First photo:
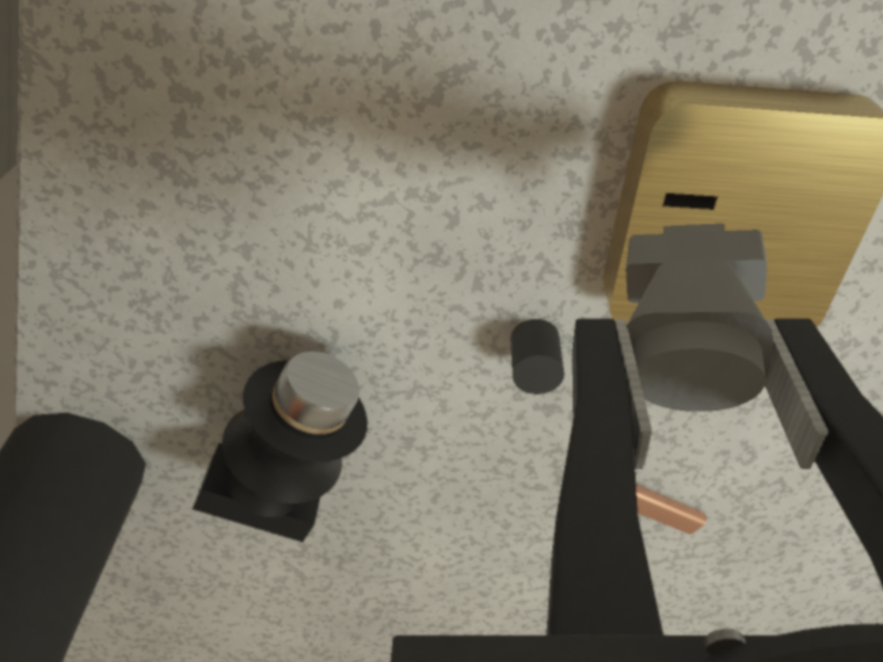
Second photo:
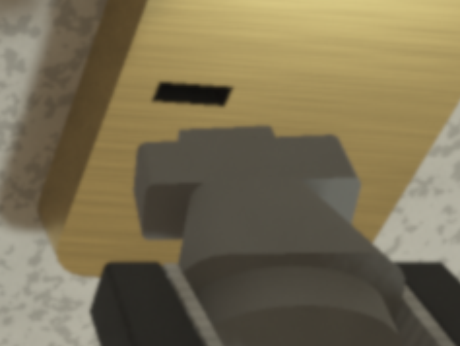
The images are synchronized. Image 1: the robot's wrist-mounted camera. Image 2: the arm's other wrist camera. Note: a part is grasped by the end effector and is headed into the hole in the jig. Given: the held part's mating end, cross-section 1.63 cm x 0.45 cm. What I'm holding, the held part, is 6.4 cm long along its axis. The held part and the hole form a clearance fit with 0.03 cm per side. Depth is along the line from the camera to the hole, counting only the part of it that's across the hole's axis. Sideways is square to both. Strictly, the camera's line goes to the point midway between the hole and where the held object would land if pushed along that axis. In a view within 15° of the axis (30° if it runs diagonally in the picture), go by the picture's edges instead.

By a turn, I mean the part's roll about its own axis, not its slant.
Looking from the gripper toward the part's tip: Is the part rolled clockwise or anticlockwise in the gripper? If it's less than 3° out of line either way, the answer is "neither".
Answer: anticlockwise
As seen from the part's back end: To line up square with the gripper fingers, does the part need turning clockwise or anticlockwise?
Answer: clockwise
